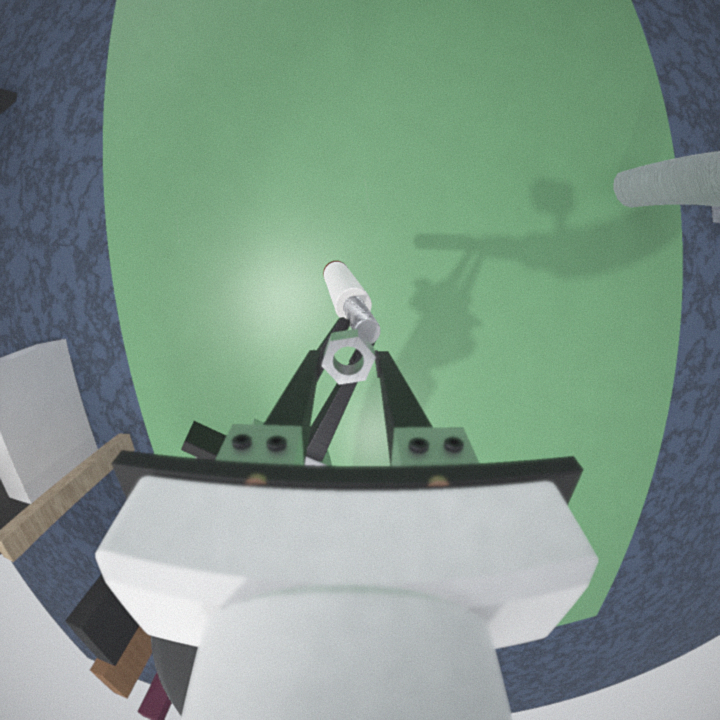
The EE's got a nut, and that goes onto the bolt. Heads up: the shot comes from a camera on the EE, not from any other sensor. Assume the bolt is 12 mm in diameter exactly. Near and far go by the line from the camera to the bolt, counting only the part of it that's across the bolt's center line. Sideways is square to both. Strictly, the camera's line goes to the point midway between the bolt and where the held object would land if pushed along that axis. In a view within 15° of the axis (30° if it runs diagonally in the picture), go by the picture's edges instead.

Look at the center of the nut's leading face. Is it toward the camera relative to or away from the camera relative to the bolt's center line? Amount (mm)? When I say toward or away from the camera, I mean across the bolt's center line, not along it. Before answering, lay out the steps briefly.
Leading end at (348, 351), bolt at (367, 332)
Gap along the axis ≈ 1.6 mm
Pushed straight on, it lands at (348, 350)
Its miss has a component of 8.9 px away from the camera
Scale that way ≈ 2.16 px/mm
Offset = 8.9 / 2.16 = 4.1 mm
Answer: Away, 4.1 mm

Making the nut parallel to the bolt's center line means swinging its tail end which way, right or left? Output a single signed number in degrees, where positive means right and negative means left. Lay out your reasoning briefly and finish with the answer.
Leading end at (348, 351)
10 mm back along its center line: (348, 361)
If it were straight, that would be at (351, 361)
The difference has a component of 3.1 px left
At about 2.49 px/mm, that's 3.1 / 2.49 = 1.2 mm
Its tail end leans asin(1.2 / 10) = 7° that way, so its leading end points right
Answer: 7

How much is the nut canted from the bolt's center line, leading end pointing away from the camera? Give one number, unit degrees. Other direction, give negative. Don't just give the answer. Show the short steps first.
Leading end at (348, 351)
10 mm back along its center line: (348, 361)
If it were straight, that would be at (351, 361)
The difference has a component of 1.2 px toward the camera
At about 2.26 px/mm, that's 1.2 / 2.26 = 0.5 mm
Its tail end leans asin(0.5 / 10) = 3° that way, so its leading end points away from the camera
Answer: 3
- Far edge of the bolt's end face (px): (372, 343)
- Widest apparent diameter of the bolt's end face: 27 px
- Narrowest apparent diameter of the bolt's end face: 25 px
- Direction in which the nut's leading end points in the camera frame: [-0.02, -0.40, 0.92]
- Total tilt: 8°
